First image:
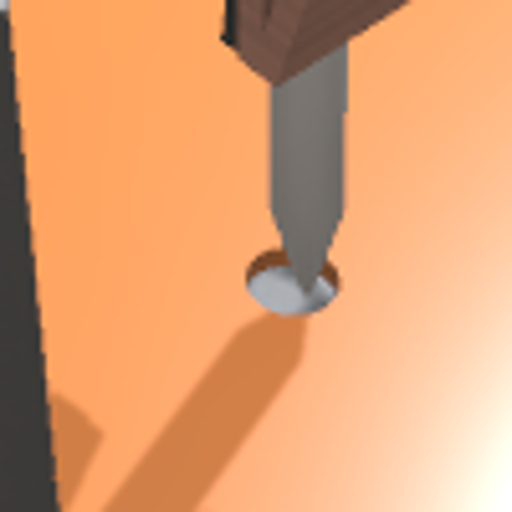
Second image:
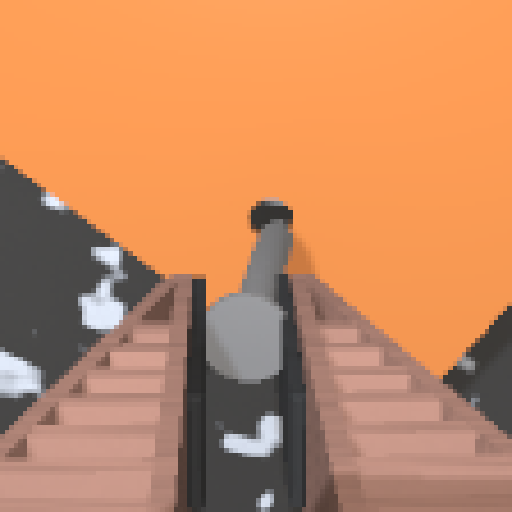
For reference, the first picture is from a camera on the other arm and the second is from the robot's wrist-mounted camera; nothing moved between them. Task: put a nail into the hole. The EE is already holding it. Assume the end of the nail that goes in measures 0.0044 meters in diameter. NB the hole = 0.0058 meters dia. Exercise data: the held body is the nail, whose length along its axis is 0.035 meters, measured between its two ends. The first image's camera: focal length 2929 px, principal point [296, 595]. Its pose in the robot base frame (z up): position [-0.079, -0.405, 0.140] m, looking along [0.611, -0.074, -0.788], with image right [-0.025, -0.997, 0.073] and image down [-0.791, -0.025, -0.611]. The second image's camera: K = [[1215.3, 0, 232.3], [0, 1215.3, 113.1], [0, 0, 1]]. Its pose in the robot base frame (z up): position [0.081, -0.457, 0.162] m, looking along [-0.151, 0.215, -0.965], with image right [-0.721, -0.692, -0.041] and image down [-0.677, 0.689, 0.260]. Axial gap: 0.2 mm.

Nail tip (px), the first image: [307, 291]
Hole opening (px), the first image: [292, 280]
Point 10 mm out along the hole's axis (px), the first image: [305, 160]
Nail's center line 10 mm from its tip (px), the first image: [307, 162]
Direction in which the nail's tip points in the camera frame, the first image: [0.00, 0.67, 0.75]
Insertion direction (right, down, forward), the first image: [-0.07, 0.61, 0.79]
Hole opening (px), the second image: [271, 219]
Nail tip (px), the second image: [281, 220]
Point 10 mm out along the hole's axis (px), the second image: [270, 247]
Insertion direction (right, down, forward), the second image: [0.04, -0.26, 0.96]
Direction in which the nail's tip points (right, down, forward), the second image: [0.14, -0.26, 0.96]
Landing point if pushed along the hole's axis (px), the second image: [281, 220]
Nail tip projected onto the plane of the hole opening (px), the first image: [306, 293]
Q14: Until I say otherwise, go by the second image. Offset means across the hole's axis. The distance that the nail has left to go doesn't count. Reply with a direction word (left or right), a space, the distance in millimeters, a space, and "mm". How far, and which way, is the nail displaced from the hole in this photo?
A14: right 1 mm
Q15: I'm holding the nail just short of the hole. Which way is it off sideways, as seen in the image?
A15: Right.
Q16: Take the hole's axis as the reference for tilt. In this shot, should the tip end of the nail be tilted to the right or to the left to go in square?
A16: It should be tilted to the left.
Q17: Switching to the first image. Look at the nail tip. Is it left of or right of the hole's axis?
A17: Right
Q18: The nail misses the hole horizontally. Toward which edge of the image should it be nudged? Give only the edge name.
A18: left
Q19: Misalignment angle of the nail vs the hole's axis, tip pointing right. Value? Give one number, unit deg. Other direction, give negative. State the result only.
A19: 4
